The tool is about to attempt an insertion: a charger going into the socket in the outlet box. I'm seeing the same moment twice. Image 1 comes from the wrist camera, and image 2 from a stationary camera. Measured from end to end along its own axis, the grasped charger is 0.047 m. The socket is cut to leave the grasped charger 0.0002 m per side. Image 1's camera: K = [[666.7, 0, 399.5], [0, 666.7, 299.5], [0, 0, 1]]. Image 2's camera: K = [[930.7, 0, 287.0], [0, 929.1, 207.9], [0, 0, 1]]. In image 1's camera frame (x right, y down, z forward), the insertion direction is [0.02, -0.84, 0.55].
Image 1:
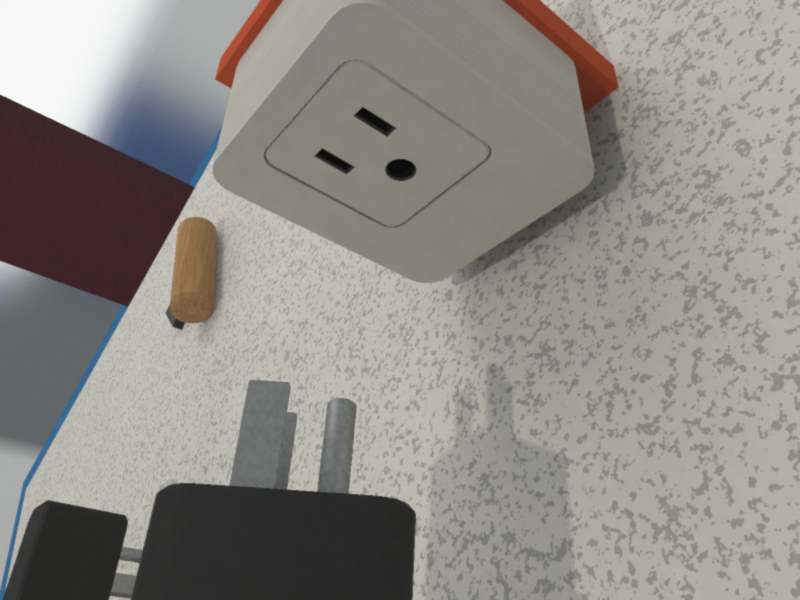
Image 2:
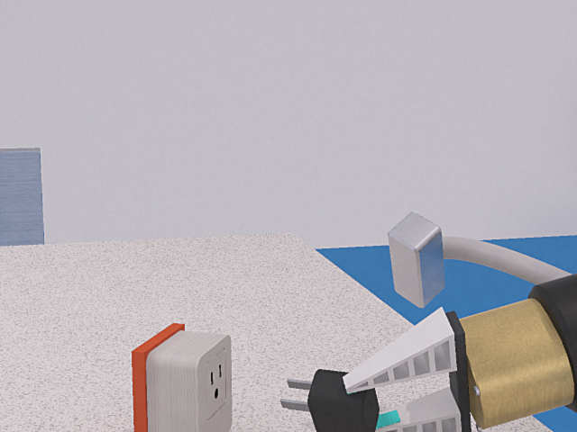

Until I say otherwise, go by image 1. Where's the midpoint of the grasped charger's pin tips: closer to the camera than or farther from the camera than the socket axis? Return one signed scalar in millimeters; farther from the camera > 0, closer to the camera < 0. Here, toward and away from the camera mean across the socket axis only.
+11.2
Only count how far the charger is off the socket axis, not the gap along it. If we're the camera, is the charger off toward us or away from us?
away from us
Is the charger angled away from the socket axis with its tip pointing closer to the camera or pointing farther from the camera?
closer
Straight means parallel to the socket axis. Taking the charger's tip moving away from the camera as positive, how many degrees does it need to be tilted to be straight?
2°
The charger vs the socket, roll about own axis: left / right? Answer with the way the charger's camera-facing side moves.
left
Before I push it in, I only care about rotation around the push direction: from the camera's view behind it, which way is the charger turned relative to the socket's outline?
Counterclockwise
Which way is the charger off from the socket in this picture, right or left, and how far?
Left, 8.5 mm
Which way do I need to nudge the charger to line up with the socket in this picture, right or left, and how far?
Right, 8.5 mm
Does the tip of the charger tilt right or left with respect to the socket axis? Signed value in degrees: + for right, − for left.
+1
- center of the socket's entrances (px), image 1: (376, 155)
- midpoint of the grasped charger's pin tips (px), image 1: (306, 399)
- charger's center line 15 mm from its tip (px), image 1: (293, 492)
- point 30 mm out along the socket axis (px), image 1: (368, 288)
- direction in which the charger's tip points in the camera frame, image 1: [0.05, -0.86, 0.51]
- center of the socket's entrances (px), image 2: (216, 383)
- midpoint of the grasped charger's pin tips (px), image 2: (286, 398)
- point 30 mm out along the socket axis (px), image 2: (267, 388)
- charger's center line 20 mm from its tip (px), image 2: (322, 403)
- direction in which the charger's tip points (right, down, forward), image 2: [-0.94, -0.05, 0.33]
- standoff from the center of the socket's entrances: 45.4 mm
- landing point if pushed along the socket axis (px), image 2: (207, 389)
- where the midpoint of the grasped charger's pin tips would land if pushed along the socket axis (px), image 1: (329, 191)
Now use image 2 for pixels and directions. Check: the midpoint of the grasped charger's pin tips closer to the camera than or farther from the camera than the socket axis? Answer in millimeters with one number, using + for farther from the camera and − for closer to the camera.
-13.5
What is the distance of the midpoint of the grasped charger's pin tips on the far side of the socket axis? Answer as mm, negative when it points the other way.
-13.5
